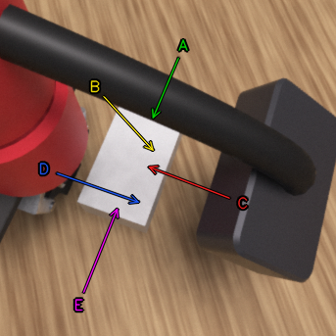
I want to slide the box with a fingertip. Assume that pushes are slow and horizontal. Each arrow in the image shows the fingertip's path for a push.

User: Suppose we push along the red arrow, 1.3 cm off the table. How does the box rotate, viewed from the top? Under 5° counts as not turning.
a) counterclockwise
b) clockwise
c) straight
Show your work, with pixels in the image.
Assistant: The push goes from (229, 198) to (149, 167).
In the image, it goes mostly left.
The center of mass is at (135, 163).
The push's line passes through the center of mass.
Pushing left, through the center of mass, slides it with almost no turn.
Answer: c
